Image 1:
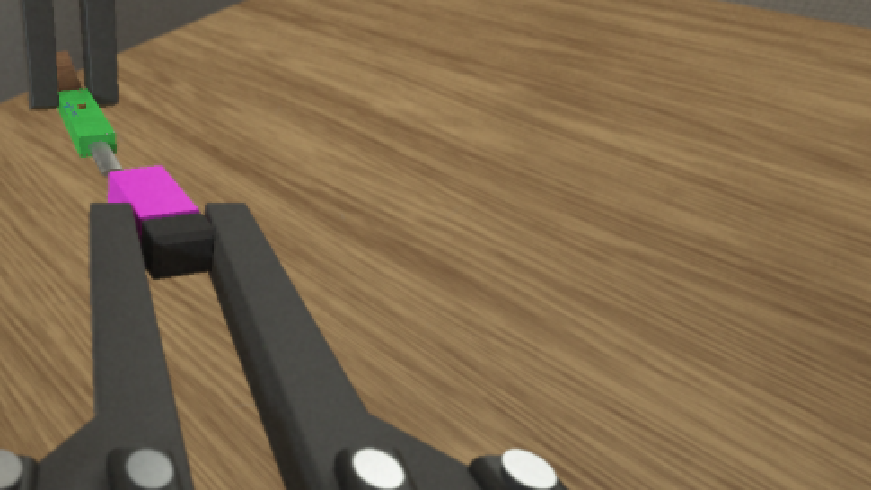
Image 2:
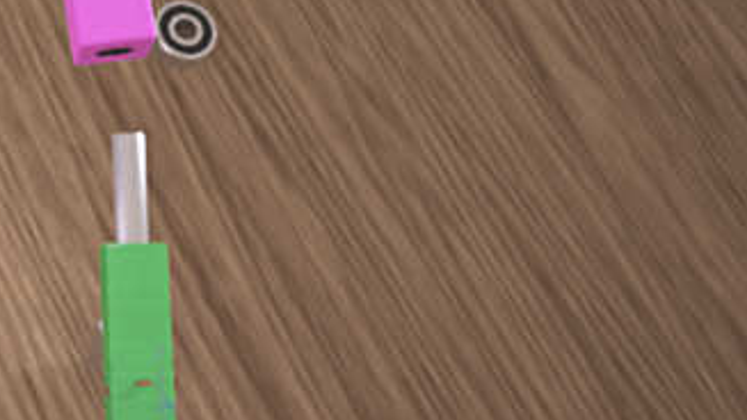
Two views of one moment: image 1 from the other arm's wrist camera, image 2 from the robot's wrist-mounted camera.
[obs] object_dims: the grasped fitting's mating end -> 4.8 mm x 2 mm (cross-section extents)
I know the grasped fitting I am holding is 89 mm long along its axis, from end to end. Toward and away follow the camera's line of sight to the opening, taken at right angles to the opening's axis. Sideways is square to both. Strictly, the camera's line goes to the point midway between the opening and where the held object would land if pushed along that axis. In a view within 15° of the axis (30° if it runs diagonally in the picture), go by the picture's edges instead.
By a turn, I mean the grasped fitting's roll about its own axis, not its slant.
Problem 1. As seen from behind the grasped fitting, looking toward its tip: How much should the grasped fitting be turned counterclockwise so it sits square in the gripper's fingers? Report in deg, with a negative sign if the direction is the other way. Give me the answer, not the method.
4
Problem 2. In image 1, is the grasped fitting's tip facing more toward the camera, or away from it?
toward
